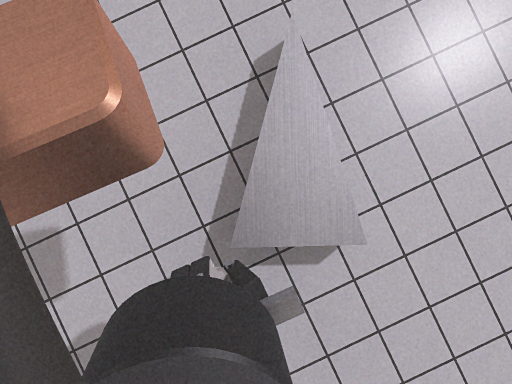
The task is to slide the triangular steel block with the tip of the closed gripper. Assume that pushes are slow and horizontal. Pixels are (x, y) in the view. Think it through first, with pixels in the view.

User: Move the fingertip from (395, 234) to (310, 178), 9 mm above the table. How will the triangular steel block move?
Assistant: Center of mass: (293, 169)
Looking along the push, its line passes 2 mm right of the center of mass.
The fingertip meets that side 51° from head-on, so it slides along it, and the force ends up left of the center of mass.
That turns it clockwise.
Answer: It slides, and turns clockwise by about 20° (seen from above).
